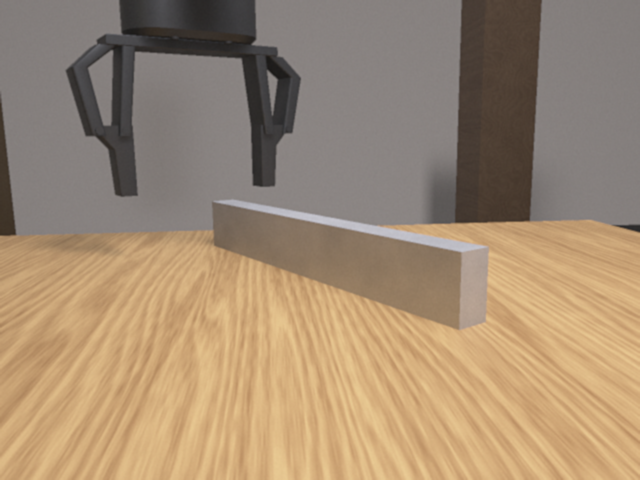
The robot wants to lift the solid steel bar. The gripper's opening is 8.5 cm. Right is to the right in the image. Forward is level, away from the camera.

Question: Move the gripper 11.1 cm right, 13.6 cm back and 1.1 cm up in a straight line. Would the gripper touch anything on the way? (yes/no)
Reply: no
